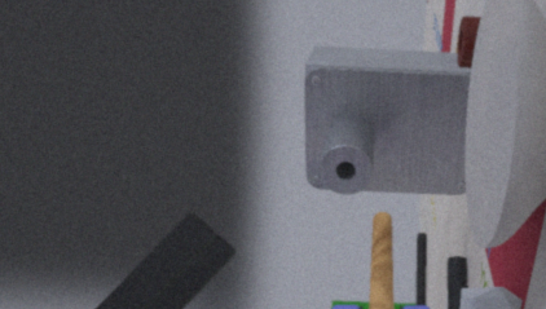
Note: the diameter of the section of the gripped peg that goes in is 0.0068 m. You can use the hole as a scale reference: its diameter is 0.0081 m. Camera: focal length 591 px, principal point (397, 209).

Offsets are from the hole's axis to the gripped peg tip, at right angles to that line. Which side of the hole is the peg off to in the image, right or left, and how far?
Right, 15.2 mm
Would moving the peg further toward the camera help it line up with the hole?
Yes
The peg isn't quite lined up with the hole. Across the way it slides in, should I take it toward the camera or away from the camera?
toward
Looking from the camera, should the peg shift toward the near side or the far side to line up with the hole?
Near side
